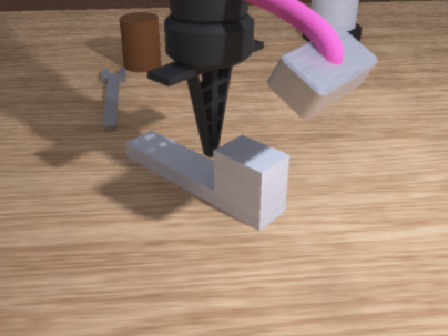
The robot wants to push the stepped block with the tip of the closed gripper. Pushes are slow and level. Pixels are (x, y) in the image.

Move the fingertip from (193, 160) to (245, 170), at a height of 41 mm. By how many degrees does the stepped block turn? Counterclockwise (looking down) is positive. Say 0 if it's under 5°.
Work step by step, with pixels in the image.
In the image, it goes mostly right.
The center of mass is at (219, 173). Projected to the push's height, it's at (219, 151).
The push's line passes below the center of mass.
Pushing right, below the center of mass, turns it counterclockwise.
Answer: 14
